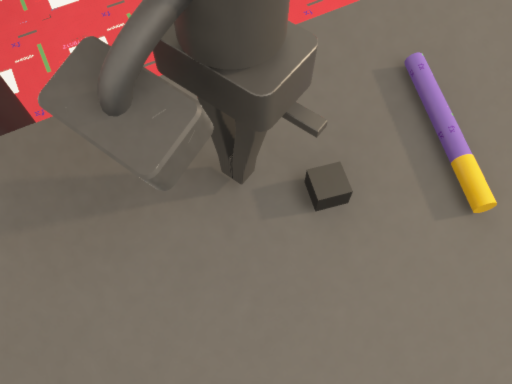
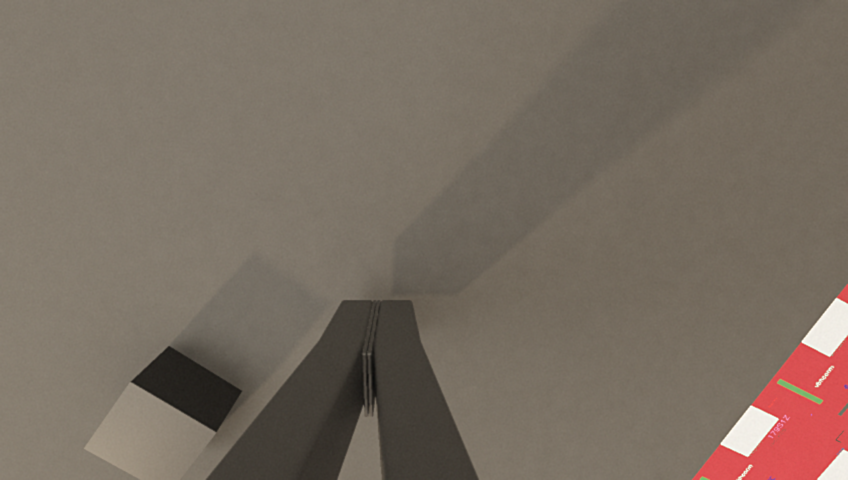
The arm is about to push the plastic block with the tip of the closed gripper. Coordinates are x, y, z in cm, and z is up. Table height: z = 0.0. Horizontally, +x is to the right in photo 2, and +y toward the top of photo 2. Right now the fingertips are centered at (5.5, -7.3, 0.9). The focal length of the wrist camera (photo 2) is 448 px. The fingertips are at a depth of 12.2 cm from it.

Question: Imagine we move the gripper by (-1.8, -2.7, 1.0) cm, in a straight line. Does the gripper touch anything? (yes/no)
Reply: no

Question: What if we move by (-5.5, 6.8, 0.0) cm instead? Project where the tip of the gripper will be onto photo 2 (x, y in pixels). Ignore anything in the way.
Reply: (126, 59)

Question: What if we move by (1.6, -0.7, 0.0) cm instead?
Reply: (437, 349)
